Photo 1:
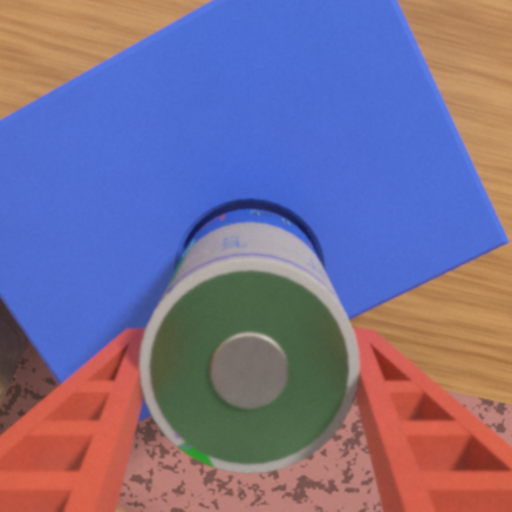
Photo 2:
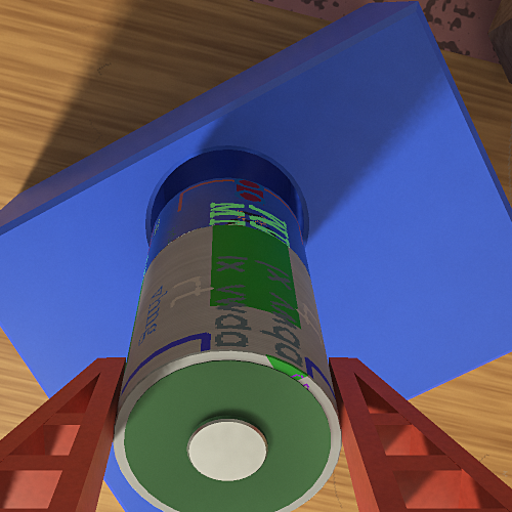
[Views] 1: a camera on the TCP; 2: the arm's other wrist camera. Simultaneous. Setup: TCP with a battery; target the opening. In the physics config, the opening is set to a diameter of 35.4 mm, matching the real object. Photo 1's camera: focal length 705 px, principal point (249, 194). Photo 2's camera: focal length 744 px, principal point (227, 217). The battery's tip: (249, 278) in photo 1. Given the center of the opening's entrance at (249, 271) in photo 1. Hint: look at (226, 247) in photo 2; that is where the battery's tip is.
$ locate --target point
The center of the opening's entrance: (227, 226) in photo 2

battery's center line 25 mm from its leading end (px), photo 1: (249, 306)
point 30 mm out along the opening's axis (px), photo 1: (249, 325)
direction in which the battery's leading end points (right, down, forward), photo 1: [0.00, -0.10, 0.99]
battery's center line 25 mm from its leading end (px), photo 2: (227, 309)
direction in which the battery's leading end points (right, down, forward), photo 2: [0.00, -0.43, 0.90]
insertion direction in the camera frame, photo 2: [0.00, -0.27, 0.96]
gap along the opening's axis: 9.4 mm
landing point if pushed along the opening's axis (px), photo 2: (226, 234)
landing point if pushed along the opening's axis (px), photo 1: (249, 264)
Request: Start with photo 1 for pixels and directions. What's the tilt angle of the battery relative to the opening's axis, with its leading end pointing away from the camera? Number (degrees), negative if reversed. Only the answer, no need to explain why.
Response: 10
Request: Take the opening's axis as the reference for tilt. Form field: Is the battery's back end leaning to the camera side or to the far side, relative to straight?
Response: The back end leans 10° to the camera side.
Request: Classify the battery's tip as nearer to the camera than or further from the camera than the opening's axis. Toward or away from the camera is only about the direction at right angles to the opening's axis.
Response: nearer
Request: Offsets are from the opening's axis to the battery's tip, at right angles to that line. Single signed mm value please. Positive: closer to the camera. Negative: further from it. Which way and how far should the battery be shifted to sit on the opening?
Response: -1.9
